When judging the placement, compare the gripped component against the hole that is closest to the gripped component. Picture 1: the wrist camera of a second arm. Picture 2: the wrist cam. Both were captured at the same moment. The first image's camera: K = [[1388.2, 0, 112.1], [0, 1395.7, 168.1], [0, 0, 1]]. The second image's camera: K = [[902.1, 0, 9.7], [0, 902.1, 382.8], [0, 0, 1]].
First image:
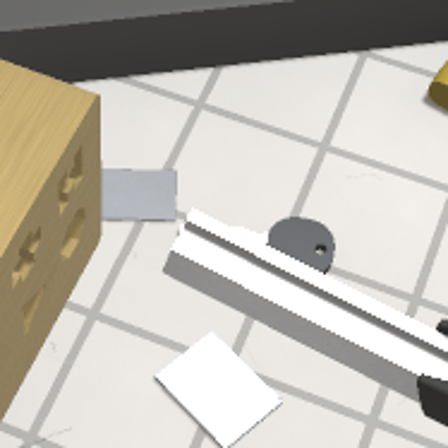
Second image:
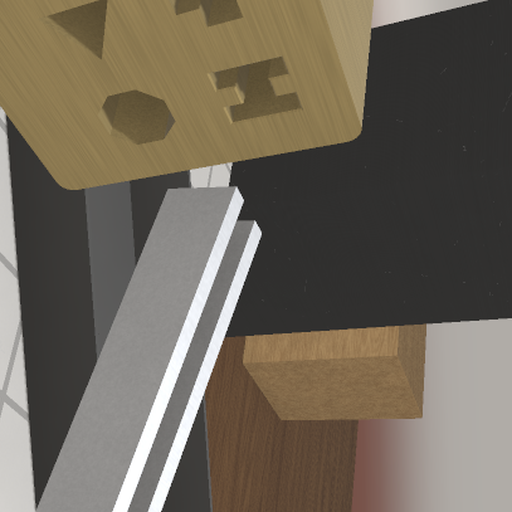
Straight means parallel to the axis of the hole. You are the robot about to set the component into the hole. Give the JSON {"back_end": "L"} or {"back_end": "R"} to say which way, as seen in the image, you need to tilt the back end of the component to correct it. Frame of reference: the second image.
{"back_end": "R"}
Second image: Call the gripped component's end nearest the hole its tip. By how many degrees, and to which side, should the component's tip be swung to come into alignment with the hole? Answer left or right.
9.7 degrees, left
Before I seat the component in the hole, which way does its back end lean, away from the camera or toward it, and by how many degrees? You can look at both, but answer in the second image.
Away from the camera, by 3.8 degrees.
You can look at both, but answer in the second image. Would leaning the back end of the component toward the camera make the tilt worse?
No
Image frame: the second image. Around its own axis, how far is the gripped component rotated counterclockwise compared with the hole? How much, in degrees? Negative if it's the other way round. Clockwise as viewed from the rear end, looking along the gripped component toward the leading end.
1.8
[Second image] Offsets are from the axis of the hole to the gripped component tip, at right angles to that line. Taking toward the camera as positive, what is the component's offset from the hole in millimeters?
2.9 mm
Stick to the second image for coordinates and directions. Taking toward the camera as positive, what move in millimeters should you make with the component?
-2.9 mm
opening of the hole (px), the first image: (71, 179)
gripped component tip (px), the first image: (177, 240)
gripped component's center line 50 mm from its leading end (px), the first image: (389, 348)
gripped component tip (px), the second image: (215, 211)
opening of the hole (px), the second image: (255, 92)
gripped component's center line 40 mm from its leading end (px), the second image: (123, 448)
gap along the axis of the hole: 26.9 mm
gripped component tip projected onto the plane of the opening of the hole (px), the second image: (238, 77)
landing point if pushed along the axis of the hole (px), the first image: (63, 197)
